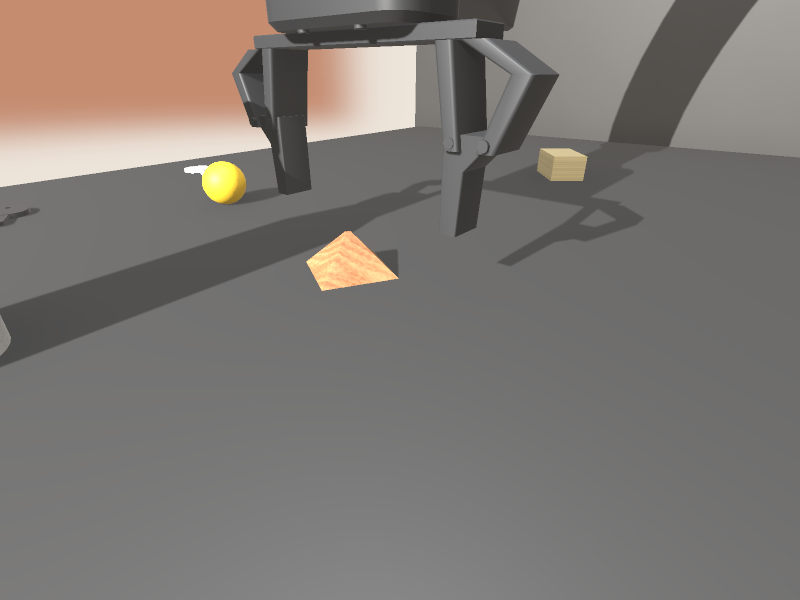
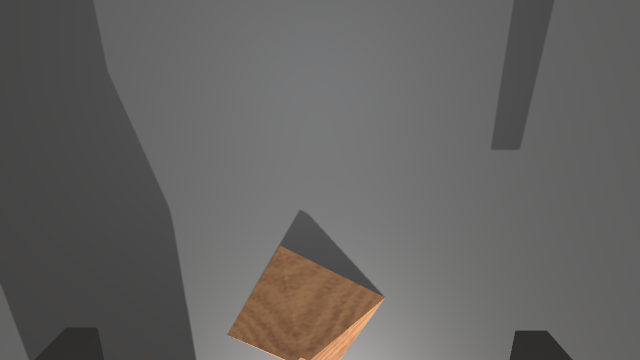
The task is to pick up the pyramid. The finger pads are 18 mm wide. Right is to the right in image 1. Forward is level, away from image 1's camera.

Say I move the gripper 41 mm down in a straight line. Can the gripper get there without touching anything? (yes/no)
no
